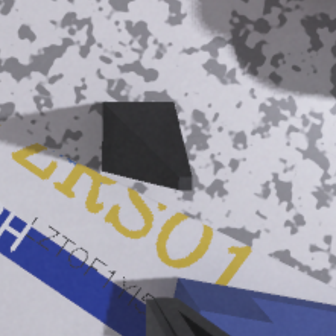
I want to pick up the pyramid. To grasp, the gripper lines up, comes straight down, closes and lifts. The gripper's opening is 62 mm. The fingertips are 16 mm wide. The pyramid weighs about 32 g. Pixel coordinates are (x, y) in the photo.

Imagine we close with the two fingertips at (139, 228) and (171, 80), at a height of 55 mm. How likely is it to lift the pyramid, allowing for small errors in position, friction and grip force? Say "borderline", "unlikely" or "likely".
likely
